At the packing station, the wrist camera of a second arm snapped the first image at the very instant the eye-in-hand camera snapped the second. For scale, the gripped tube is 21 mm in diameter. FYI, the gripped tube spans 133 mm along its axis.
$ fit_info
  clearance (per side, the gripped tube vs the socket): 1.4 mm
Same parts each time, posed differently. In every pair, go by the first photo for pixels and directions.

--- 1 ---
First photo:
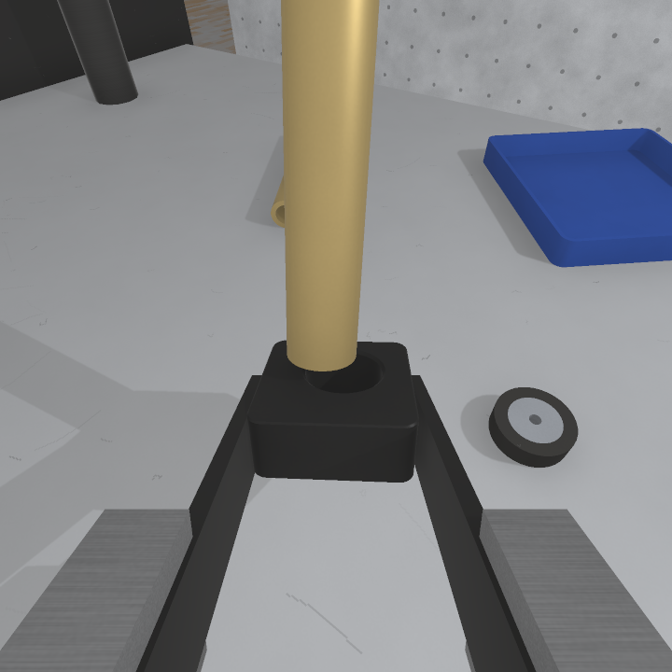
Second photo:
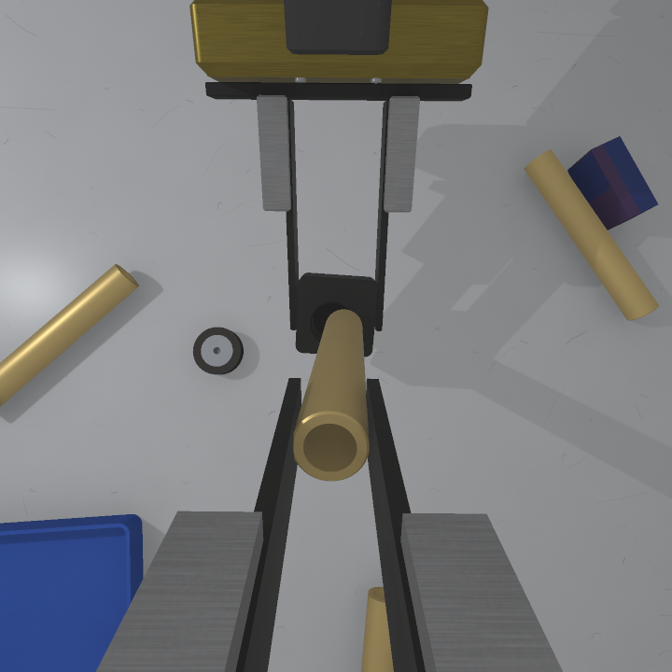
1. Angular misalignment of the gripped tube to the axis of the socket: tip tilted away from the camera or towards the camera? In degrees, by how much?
1° towards
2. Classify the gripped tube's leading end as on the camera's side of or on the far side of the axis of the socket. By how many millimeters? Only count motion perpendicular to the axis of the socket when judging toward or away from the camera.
0.7 mm to the far side
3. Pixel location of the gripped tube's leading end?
x=321, y=353
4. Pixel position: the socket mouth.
x=343, y=369
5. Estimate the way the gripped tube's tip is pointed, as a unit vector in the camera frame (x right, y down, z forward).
[-0.04, 0.89, 0.45]

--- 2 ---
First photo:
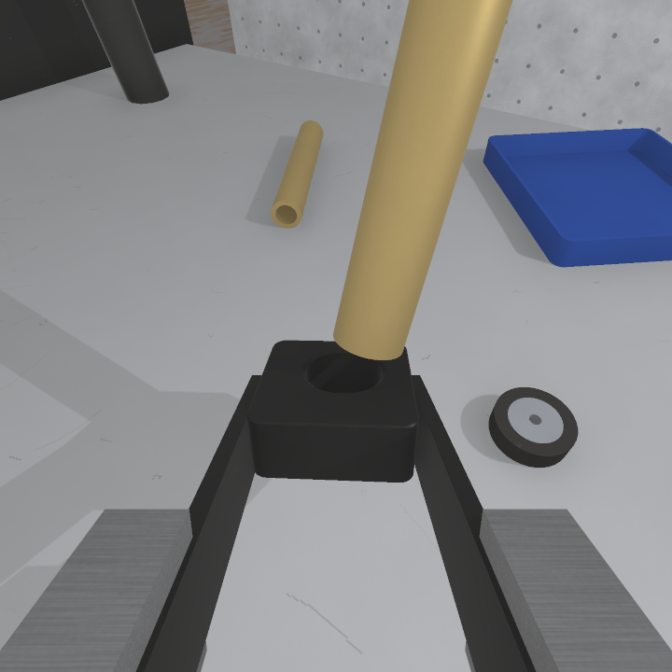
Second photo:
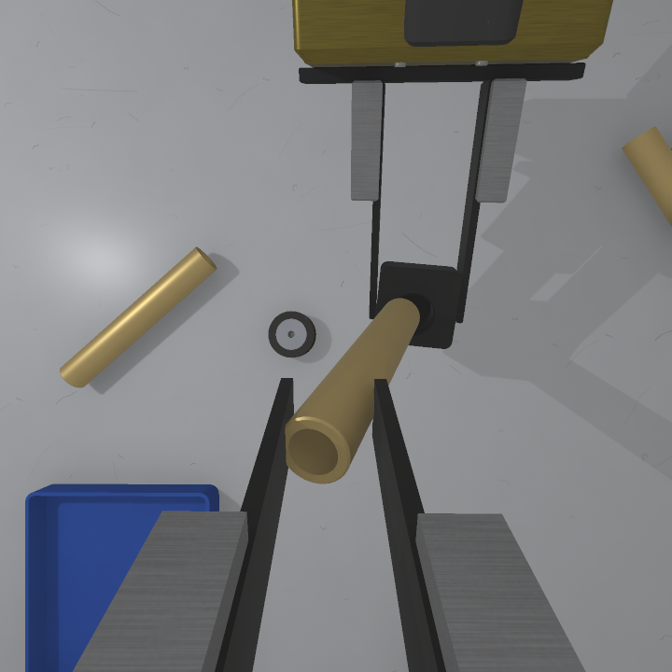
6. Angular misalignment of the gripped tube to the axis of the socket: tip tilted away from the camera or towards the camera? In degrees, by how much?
2° towards
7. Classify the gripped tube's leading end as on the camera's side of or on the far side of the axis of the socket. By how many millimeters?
1.3 mm to the camera's side
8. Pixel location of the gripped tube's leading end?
x=368, y=341
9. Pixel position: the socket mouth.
x=343, y=369
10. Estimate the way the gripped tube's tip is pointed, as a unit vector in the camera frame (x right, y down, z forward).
[-0.20, 0.88, 0.43]

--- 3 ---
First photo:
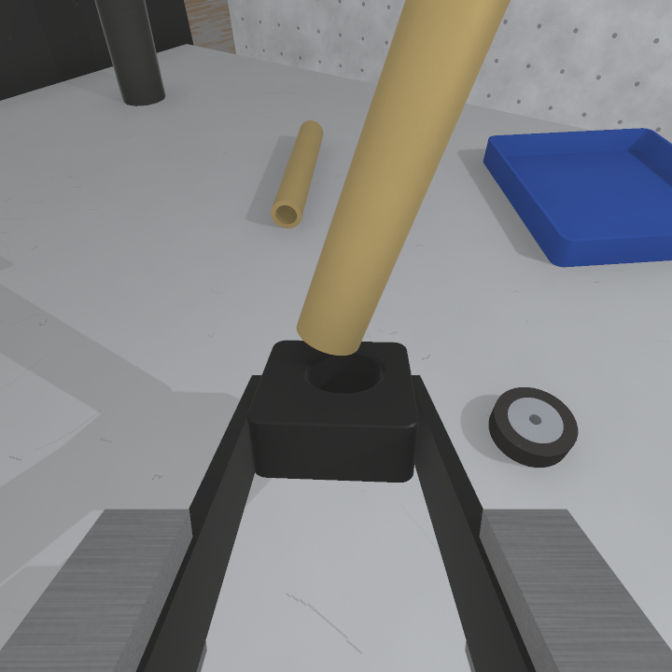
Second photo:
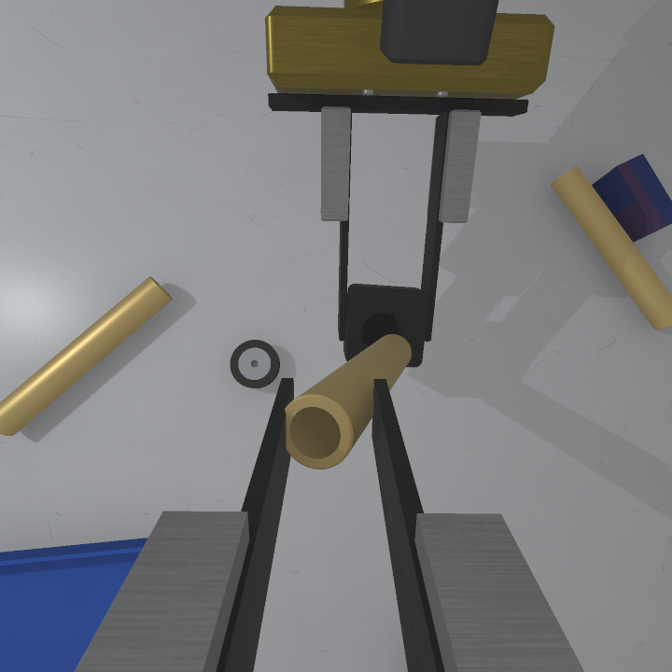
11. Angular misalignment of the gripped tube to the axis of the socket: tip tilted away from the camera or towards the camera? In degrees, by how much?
4° away
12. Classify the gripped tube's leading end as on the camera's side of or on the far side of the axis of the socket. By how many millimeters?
8.9 mm to the far side
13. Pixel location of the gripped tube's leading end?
x=328, y=335
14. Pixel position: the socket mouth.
x=343, y=369
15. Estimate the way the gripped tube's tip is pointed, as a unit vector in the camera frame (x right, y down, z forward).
[-0.32, 0.81, 0.50]

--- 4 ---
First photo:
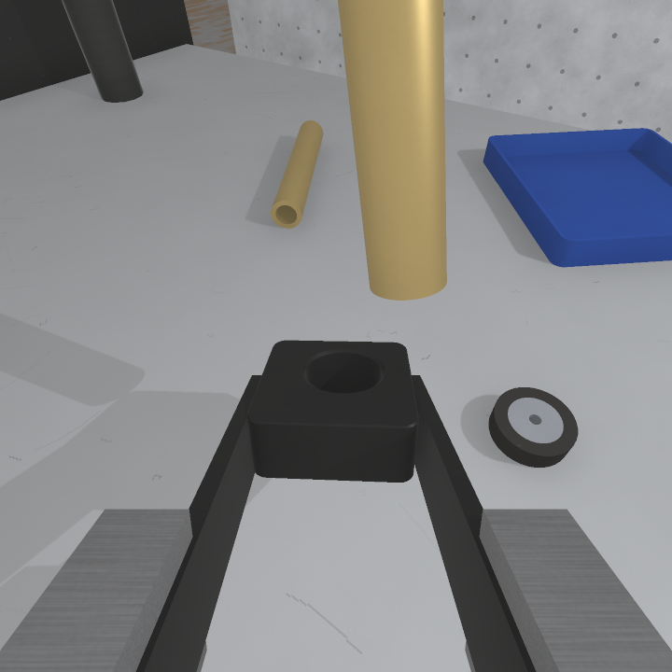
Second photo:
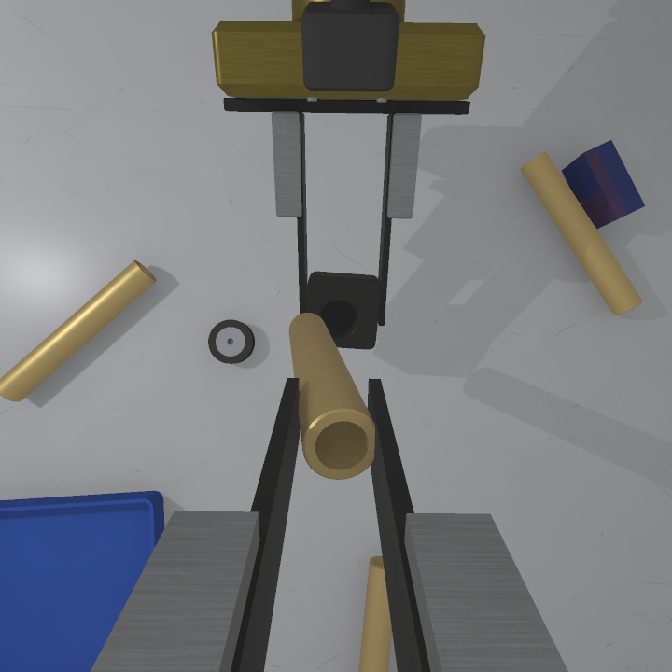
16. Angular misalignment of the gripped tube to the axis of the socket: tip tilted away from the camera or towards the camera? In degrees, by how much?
3° away
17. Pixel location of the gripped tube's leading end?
x=407, y=283
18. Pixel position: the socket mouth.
x=343, y=369
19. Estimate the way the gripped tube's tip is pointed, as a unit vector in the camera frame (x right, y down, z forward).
[0.14, 0.86, 0.50]
